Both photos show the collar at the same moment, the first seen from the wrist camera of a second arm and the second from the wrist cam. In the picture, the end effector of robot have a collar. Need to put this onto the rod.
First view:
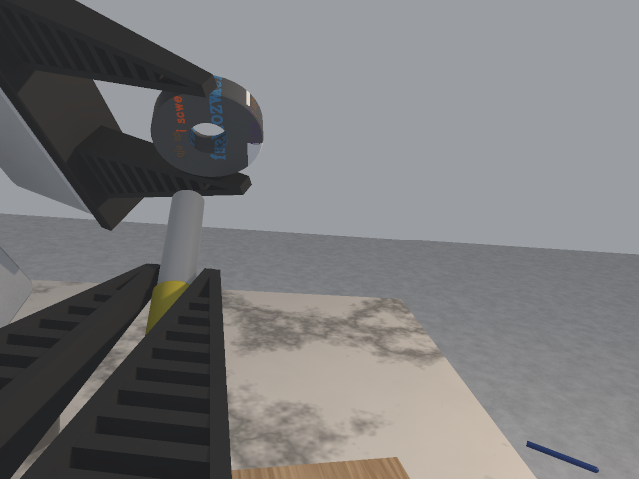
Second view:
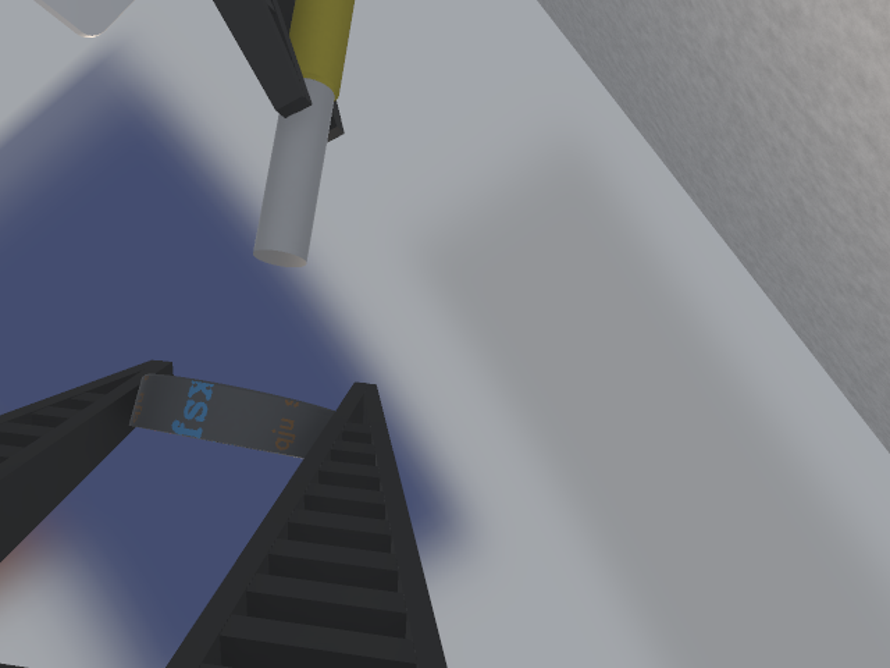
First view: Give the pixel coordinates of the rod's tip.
[187, 201]
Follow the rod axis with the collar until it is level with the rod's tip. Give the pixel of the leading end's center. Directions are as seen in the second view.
[271, 266]
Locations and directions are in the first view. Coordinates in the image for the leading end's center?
[207, 138]
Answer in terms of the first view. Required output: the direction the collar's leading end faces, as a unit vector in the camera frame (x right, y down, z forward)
[0.09, 0.79, -0.61]
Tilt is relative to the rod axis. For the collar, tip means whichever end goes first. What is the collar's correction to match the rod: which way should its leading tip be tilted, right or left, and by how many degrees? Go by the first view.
Left, 1.8 degrees
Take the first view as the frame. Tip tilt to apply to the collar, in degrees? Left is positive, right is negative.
+1.8°
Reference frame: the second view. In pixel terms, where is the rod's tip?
[279, 258]
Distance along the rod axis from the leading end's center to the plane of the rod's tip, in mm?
19 mm
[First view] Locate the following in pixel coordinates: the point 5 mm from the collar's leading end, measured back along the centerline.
[208, 125]
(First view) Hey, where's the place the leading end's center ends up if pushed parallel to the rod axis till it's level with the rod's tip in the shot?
[201, 190]
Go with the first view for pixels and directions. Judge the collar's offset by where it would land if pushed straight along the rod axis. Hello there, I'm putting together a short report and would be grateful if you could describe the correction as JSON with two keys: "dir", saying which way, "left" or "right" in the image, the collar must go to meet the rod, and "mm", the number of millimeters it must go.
{"dir": "left", "mm": 3}
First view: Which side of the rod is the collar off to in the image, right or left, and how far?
Right, 3 mm
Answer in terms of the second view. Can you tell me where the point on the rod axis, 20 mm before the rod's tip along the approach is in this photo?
[254, 401]
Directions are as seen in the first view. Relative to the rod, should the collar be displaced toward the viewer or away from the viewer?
Away from the viewer
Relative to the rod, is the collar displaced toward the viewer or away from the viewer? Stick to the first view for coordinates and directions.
Toward the viewer
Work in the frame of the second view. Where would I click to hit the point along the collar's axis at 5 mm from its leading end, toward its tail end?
[239, 432]
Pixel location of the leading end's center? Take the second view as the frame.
[247, 397]
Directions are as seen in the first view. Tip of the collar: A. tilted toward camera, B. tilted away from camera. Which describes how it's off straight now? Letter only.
B
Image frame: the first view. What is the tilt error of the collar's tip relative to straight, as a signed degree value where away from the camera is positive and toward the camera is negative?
+3.1°
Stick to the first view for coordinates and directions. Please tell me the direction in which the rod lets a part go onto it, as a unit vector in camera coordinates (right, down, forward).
[0.07, 0.75, -0.66]
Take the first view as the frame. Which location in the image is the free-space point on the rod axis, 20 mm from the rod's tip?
[195, 146]
